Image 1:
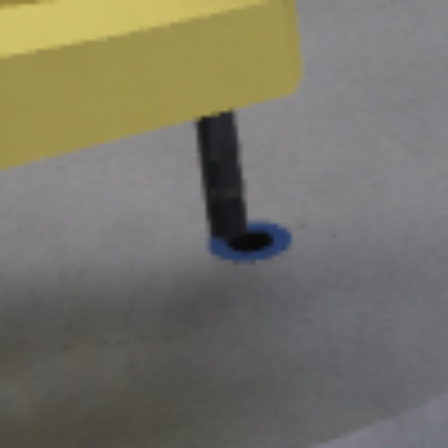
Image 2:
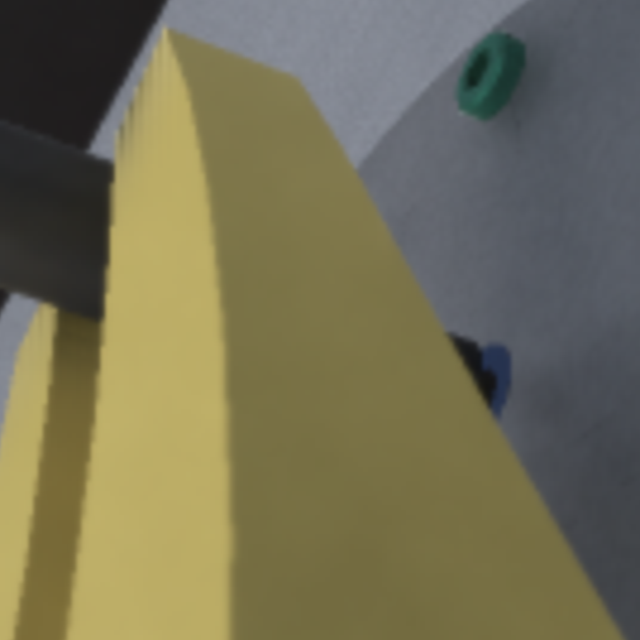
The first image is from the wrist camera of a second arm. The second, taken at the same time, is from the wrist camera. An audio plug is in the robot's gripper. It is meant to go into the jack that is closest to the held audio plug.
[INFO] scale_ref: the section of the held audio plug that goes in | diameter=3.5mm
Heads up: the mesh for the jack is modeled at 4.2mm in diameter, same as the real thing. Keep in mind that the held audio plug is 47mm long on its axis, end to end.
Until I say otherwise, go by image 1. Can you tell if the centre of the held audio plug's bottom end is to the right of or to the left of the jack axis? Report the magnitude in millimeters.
1.7 mm left
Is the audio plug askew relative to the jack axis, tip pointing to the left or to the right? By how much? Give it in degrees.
1.0 degrees right
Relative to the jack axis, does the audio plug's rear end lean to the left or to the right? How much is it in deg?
1.0 degrees left
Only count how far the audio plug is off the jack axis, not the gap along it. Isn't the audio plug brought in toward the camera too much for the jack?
Yes
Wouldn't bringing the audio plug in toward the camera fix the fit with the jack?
No
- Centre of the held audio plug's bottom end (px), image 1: [229, 235]
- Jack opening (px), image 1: [249, 241]
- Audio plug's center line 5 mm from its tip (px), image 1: [222, 183]
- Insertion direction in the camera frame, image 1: [-0.01, 0.86, 0.51]
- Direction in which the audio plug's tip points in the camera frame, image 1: [0.03, 0.90, 0.44]
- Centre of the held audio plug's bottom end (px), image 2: [473, 372]
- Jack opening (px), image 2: [477, 400]
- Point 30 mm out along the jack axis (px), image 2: [41, 203]
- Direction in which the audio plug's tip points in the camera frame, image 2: [0.92, 0.34, 0.17]
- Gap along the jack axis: 2.5 mm
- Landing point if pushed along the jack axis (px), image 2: [509, 388]
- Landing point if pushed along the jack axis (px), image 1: [231, 260]
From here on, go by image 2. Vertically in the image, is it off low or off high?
High
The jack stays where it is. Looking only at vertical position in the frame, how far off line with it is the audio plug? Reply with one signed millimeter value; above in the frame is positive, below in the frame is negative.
+1.5 mm
